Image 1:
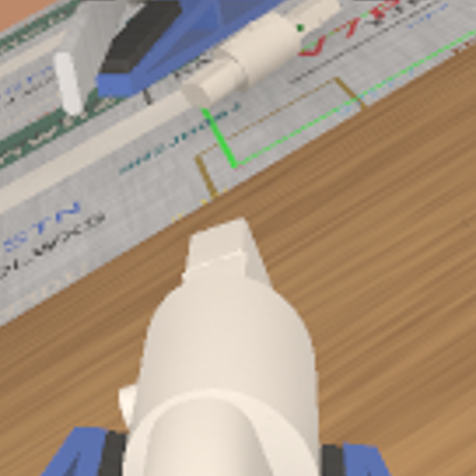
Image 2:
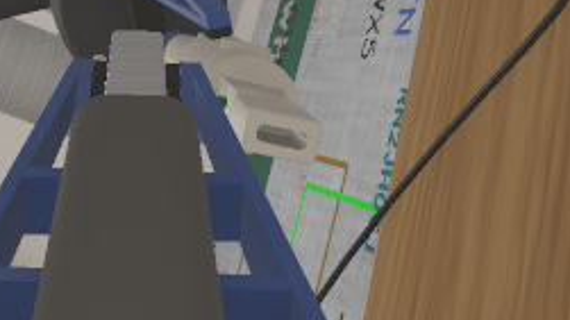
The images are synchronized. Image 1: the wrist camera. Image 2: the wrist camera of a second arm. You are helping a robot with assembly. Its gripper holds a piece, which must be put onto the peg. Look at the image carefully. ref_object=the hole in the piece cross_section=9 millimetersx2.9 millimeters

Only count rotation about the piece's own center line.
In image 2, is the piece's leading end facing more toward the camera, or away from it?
Toward
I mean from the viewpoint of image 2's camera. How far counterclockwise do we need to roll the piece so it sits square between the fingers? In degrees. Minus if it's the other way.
+24
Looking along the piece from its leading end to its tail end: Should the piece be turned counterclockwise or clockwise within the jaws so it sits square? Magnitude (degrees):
Counterclockwise, 24°
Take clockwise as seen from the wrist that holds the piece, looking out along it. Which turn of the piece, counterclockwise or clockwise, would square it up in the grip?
Clockwise
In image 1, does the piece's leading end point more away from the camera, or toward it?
Away
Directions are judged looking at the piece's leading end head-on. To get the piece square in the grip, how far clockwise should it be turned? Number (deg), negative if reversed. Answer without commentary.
-24
